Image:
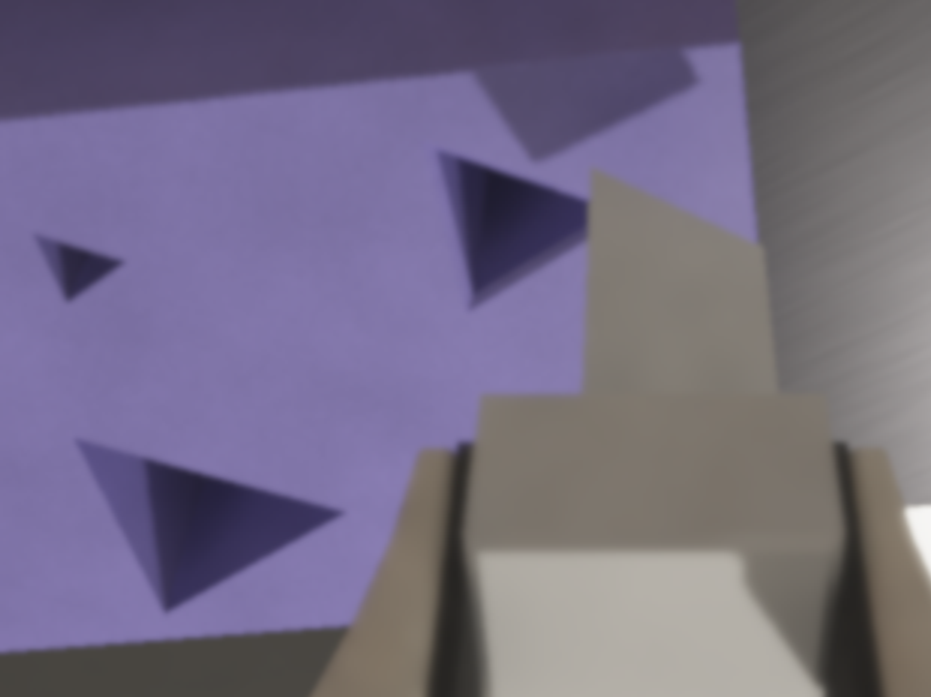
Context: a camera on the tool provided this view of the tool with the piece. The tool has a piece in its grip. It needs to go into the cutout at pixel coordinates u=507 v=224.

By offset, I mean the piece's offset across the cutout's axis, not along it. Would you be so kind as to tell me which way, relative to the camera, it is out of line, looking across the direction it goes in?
Toward the camera

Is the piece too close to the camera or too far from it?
Too close

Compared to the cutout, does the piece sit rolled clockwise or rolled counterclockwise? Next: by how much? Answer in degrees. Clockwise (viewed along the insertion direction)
Clockwise, 6.9°

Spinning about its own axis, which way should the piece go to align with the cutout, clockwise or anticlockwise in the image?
It should go anticlockwise.

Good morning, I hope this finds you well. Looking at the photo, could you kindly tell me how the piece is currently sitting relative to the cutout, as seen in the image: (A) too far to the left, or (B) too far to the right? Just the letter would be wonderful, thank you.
B

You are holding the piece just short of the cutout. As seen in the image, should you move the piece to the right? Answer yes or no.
No

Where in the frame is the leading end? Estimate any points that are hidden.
[649, 242]

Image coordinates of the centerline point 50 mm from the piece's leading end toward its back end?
[652, 627]

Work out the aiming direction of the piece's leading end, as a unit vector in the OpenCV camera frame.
[0.00, -0.65, 0.76]

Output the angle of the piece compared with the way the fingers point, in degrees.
0.0°

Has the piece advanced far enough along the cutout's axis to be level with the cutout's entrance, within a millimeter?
No

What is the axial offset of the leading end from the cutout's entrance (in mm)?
10.3 mm

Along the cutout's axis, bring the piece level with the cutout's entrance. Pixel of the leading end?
[649, 184]

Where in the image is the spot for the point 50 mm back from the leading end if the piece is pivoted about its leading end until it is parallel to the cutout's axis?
[652, 627]

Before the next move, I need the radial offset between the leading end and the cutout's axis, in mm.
16.9 mm
